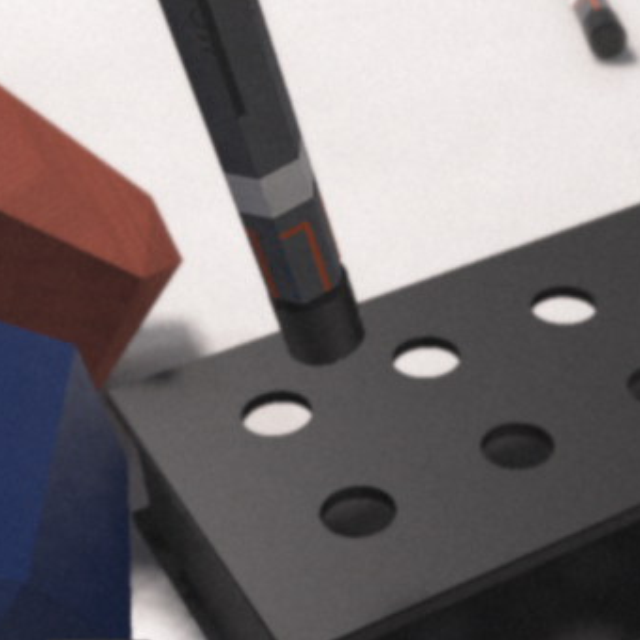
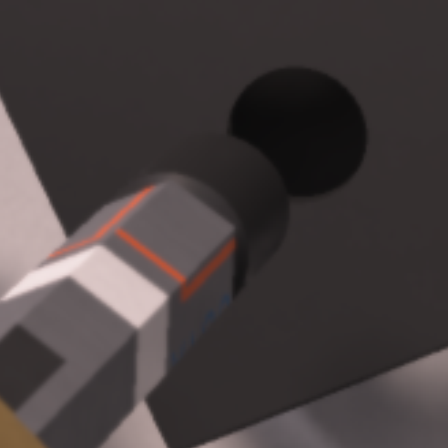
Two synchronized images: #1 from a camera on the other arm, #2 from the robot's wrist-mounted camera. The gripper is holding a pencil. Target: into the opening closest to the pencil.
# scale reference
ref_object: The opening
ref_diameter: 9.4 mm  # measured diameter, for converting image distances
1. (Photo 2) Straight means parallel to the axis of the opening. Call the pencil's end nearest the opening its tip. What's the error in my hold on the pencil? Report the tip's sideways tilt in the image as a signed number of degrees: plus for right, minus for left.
9.7°
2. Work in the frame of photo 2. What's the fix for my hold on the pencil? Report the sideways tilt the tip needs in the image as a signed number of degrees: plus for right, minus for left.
-9.7°
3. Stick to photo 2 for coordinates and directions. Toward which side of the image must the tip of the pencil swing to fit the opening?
Left
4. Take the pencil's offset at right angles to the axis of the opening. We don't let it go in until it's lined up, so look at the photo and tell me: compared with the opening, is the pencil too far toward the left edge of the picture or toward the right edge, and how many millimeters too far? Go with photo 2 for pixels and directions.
Toward the left edge, 1.6 mm
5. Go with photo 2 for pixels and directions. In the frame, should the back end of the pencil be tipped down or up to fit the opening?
up
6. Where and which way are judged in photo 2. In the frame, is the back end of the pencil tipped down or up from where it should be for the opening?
down
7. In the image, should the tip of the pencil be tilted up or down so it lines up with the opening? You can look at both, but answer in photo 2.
down
